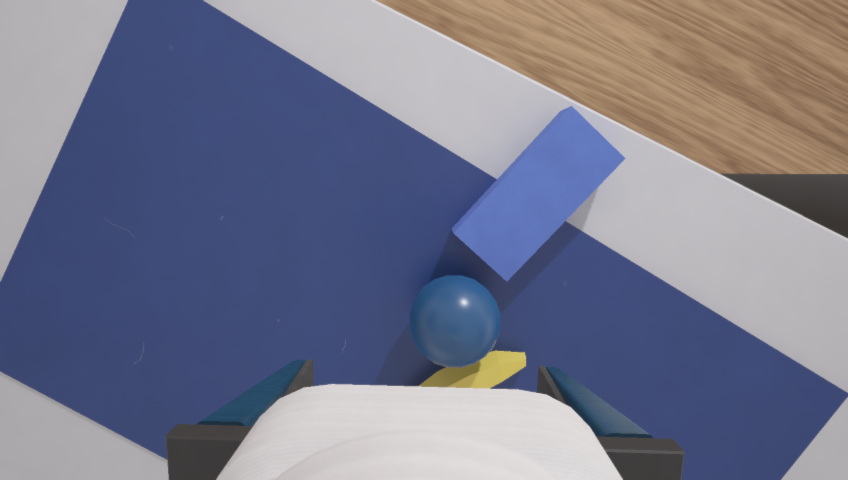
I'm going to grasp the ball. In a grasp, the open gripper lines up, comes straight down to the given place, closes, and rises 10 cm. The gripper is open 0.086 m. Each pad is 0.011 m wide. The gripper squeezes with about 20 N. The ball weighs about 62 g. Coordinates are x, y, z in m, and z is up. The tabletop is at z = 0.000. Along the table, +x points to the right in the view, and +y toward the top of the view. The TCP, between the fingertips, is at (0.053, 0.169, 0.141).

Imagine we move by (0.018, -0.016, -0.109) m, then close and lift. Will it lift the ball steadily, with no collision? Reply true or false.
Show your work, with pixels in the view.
Open fingertips: (388, 318) and (523, 322)
Their height above the table: 0.032 m
Way in: clear.
The fingers overlap it by 0.026 m from their tips.
Width at the pads: 0.056 m
Once gripped, the pads press on it about 10° from head-on.
Weight: about 62 g
Center of mass: (454, 320), 0.002 m horizontally from the middle of where it's gripped
The pads can hold that.
Answer: true

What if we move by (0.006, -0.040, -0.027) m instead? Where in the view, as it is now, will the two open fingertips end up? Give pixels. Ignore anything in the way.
(345, 428) and (533, 434)

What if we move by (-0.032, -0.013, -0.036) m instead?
(267, 363) and (449, 368)

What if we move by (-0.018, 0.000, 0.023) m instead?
(240, 402) and (498, 410)

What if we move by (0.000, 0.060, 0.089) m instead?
(157, 273) and (684, 287)
